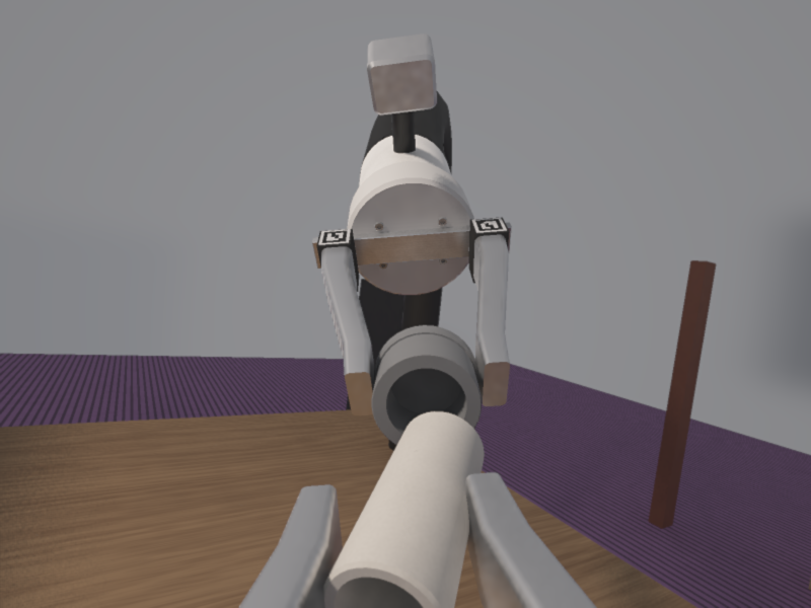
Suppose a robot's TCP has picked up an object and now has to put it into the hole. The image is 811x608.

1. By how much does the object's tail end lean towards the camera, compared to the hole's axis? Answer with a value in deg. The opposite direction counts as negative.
-1
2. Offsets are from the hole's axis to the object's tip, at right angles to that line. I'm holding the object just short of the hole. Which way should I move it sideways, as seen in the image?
Left.
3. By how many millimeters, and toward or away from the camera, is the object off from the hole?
8 mm away from the camera.
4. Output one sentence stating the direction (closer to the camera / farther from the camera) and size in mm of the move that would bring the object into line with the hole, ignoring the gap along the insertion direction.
Move it 8 mm closer to the camera.
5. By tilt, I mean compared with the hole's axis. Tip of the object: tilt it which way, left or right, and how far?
14° to the left
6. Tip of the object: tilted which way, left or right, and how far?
14° to the right
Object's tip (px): (442, 448)
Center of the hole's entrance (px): (426, 405)
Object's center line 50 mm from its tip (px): (395, 581)
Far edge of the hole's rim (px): (428, 441)
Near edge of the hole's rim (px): (424, 368)
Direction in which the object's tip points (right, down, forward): [0.28, -0.28, 0.92]
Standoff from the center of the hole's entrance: 13 mm
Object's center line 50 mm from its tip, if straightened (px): (452, 585)
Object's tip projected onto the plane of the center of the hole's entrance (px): (440, 427)
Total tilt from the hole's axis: 14 deg
